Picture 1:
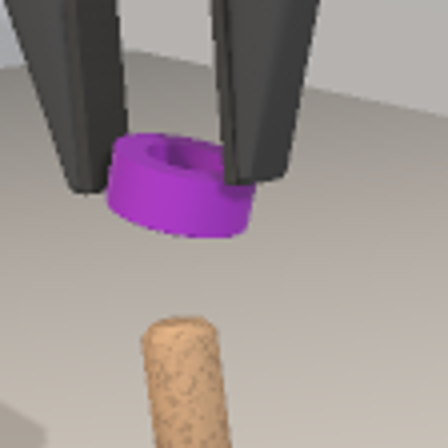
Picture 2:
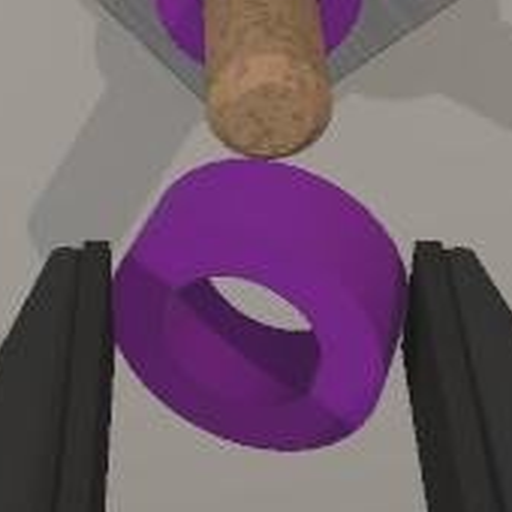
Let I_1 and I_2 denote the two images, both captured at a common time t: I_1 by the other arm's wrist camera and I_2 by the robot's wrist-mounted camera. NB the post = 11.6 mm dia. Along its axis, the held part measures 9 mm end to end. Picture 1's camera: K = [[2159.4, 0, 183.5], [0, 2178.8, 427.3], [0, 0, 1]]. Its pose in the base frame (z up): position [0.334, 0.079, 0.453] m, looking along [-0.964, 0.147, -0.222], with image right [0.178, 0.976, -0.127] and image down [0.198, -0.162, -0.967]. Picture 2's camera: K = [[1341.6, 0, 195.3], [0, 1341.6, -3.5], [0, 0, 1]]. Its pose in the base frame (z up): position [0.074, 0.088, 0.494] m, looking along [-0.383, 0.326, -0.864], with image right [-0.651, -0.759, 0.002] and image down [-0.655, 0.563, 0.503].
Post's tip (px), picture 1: [177, 321]
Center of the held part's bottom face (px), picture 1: [176, 213]
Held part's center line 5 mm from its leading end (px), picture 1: [182, 181]
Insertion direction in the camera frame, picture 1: [0.13, 0.97, 0.22]
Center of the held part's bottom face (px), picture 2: [276, 268]
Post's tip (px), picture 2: [270, 120]
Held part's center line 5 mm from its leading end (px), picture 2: [257, 309]
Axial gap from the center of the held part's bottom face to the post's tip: 16 mm
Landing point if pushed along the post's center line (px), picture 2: [267, 151]
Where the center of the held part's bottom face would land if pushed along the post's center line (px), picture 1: [189, 316]

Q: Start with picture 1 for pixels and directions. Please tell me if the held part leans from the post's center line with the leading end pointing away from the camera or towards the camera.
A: Away

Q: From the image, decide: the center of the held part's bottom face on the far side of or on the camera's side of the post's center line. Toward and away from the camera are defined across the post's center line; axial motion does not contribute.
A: Far side

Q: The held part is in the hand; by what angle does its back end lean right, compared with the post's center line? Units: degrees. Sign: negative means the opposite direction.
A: 17

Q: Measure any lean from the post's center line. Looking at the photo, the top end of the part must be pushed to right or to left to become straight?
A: left

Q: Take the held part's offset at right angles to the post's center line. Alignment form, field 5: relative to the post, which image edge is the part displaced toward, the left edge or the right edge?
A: Right edge

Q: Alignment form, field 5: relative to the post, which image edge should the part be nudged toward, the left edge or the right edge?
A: Left edge
